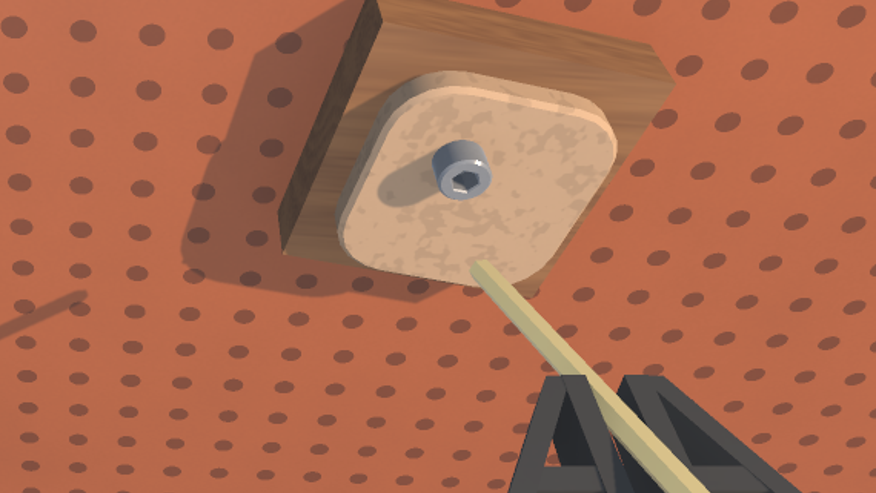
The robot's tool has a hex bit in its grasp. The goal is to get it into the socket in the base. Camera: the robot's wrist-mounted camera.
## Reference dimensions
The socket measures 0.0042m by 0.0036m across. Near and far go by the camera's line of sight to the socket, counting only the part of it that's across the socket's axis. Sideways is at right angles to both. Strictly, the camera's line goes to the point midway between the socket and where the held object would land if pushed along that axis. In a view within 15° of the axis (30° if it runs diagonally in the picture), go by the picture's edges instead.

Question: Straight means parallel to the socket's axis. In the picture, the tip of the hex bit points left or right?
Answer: left

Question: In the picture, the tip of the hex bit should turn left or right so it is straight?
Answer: right

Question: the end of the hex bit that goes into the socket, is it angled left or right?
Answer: left

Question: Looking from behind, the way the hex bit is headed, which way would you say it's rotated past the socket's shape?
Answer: Counterclockwise.

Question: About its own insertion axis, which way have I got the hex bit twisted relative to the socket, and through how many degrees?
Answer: Counterclockwise, through 14 degrees.

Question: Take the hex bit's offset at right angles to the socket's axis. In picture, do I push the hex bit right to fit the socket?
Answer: Yes

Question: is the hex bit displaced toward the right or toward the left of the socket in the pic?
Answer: toward the left

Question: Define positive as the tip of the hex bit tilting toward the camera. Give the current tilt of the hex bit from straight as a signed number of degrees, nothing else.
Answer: -13

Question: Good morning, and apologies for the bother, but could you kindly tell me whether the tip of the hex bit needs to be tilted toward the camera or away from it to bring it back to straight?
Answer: Toward

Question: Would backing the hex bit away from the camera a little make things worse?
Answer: Yes

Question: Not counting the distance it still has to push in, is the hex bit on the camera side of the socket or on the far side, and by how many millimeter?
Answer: On the far side, 1.1 mm.
